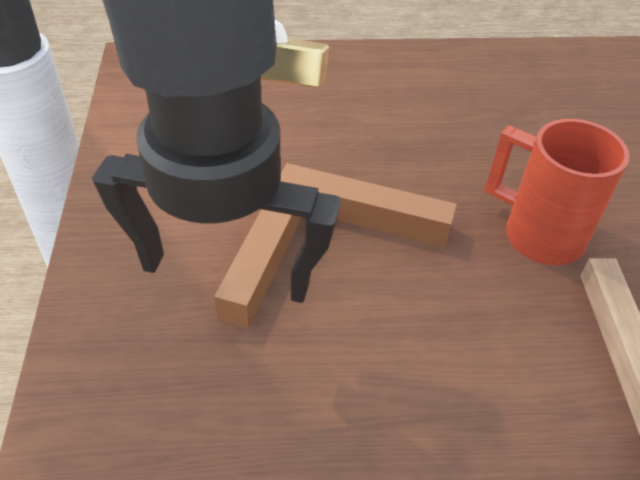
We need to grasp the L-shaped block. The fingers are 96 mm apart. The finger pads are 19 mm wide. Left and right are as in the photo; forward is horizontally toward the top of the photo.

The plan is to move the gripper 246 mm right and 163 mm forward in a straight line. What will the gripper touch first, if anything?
The mug
